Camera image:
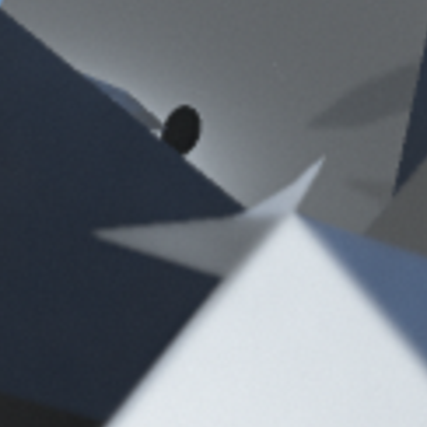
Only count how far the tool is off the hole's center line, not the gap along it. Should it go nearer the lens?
No
